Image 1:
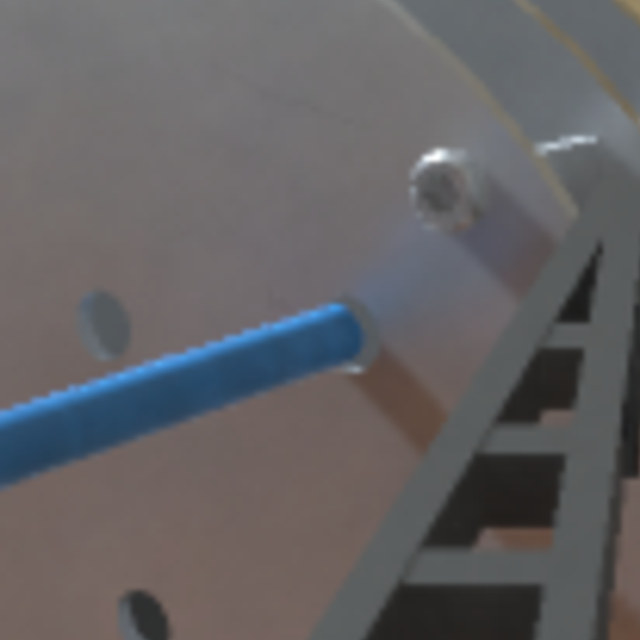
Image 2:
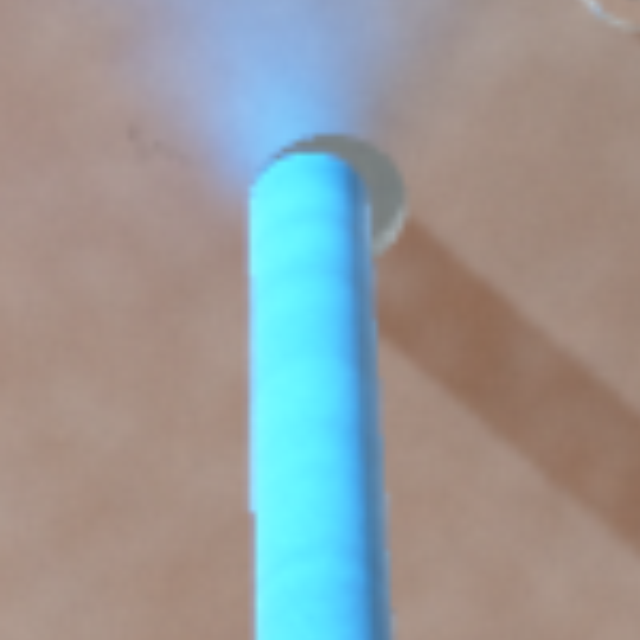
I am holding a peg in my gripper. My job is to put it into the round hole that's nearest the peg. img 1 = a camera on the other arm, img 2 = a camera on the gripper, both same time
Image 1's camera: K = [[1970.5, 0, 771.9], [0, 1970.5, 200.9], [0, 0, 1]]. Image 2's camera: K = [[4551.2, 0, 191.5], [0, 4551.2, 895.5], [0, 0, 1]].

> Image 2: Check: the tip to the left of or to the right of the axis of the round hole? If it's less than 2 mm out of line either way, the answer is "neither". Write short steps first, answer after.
Tip at (309, 205), round hole at (328, 204)
Gap along the axis ≈ 0.2 mm
Pushed straight in, it lands at (309, 204)
Its miss has a component of 18.9 px left
Scale that way ≈ 22.55 px/mm
Offset = 18.9 / 22.55 = 0.8 mm
Final answer: neither
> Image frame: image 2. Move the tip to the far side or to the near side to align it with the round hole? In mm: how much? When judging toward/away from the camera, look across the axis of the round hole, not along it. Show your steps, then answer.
Image 2: tip at (309, 205), round hole at (328, 204)
Image 1: tip at (339, 334), round hole at (348, 334)
Let g be the gap along the axis, d the offset away from image 2's camera, and s the offset to the right in image 2
s ≈ -0.8 mm
In image 2 it looks 0.0 mm out along the axis: 0.49 g + 0.87 d = 0.0
In image 1 it looks 0.7 mm out along the axis: 0.67 g + 0.17 d - 0.73 s = 0.7
Solving: g = 0.2 mm, d = -0.1 mm
Final answer: Far side, 0.1 mm
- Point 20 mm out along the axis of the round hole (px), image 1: (185, 391)
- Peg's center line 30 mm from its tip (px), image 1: (78, 424)
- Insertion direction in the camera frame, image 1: [0.46, -0.17, 0.87]
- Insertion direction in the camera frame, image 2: [0.00, -0.61, 0.79]
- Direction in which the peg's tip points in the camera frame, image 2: [0.00, -0.61, 0.79]
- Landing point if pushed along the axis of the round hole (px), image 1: (340, 333)
